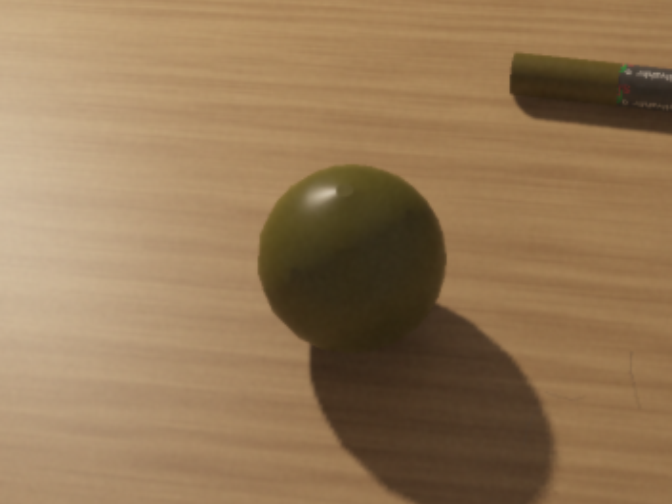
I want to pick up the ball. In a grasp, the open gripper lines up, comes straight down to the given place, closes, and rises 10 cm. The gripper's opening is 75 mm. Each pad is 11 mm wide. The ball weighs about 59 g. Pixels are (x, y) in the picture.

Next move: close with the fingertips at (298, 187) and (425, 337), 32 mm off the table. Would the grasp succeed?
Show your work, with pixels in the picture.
Way in: clear.
The fingers overlap it by 25 mm from their tips.
Width at the pads: 56 mm
Once gripped, the pads press on it about 10° from head-on.
Weight: about 59 g
Center of mass: (352, 258), 0 mm horizontally from the middle of where it's gripped
The pads can hold that.
Answer: Yes
